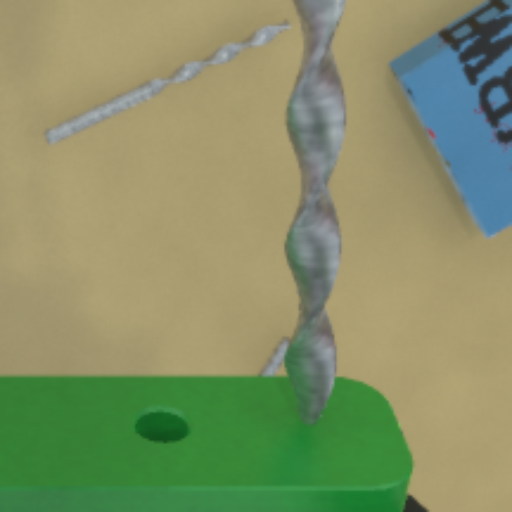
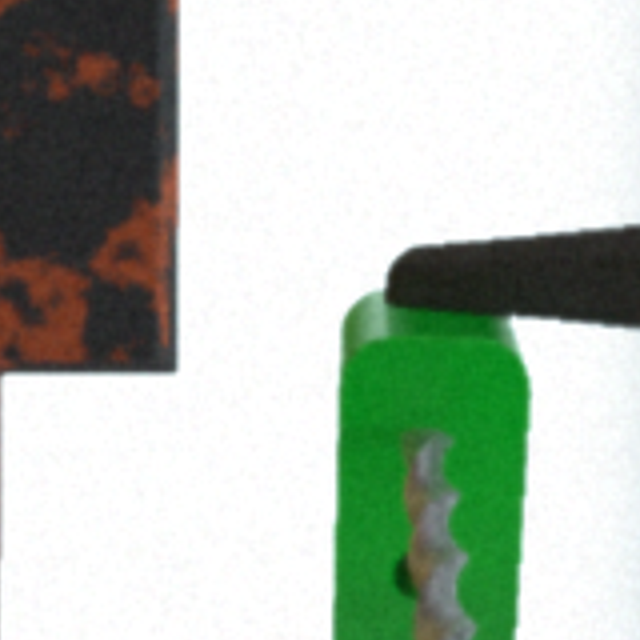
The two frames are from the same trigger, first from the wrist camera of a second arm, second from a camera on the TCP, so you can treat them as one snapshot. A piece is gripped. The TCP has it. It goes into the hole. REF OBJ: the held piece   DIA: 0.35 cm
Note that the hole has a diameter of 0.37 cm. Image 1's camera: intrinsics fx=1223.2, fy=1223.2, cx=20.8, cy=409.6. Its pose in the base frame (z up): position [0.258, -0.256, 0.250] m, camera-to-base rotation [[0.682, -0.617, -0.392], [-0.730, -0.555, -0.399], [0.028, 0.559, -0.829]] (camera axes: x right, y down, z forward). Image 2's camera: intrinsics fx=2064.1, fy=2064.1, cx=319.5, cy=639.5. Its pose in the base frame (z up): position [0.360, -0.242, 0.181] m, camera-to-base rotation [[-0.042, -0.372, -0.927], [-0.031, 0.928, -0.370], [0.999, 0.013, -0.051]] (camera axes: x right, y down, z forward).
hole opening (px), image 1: [162, 423]
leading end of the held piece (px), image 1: [309, 410]
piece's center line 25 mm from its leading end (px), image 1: [316, 59]
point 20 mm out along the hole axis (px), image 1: [185, 156]
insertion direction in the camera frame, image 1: [0.00, 0.81, 0.59]
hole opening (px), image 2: [420, 576]
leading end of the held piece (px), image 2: [427, 439]
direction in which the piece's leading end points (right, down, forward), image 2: [0.01, -0.47, 0.88]
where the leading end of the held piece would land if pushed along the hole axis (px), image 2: [426, 434]
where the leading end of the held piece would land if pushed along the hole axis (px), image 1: [306, 424]

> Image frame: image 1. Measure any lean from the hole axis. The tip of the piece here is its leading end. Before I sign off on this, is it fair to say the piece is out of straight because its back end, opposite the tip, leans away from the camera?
No

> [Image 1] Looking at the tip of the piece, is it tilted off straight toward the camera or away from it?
Away

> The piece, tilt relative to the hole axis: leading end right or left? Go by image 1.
right

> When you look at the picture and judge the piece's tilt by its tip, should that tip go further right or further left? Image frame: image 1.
The tip should go further left.

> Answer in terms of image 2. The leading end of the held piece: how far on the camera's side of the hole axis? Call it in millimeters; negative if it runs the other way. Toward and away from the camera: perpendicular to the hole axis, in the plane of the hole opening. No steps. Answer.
+9.9

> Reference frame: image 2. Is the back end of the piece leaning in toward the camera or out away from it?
away

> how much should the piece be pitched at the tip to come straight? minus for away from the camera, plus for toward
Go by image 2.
-7°
